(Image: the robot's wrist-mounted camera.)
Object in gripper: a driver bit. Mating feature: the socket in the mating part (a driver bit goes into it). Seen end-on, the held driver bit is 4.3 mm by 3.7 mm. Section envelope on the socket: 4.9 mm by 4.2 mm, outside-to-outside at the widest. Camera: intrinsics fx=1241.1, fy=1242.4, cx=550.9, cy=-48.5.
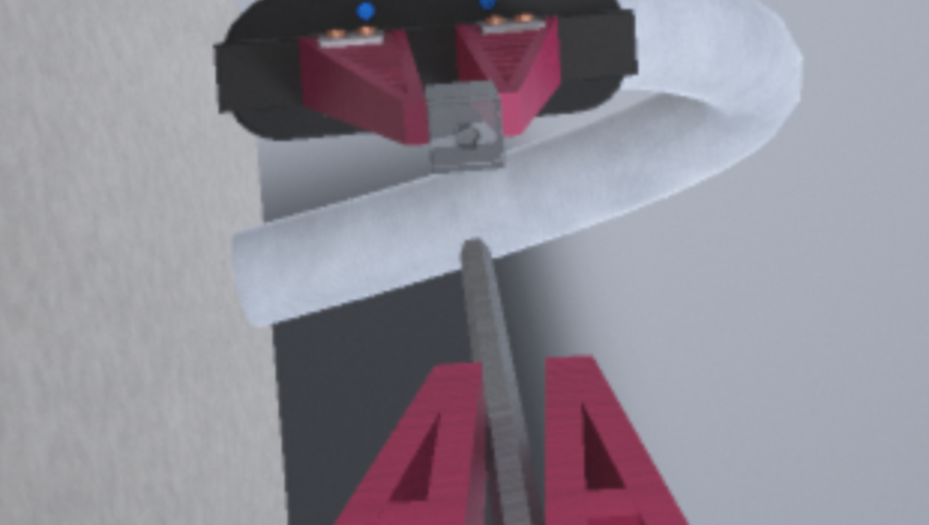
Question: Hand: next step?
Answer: Swing the driver bit's back end 3.0 deg toward the top of the picture, pivoting on its tip. Roll it 7.5 deg clockwise, as seen from its back end. Shift the driver bit 1 mm to the right and 6 mm toward the top of the picture. Then push it straight in.
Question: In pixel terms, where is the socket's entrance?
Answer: (466, 137)
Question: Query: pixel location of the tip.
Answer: (474, 251)
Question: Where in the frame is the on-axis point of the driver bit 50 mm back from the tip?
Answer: (500, 412)
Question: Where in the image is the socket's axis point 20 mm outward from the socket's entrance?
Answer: (471, 159)
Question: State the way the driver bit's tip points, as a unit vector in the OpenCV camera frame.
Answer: [-0.11, -0.09, 0.99]
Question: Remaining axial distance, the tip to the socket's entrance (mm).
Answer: Can't tell exactly when looking along the axis: roughly 50 to 75 mm. A side view would help.
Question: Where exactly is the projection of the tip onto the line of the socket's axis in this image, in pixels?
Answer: (482, 207)
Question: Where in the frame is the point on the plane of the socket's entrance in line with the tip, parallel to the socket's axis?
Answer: (460, 171)
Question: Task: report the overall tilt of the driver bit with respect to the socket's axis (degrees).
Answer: 3.0 deg
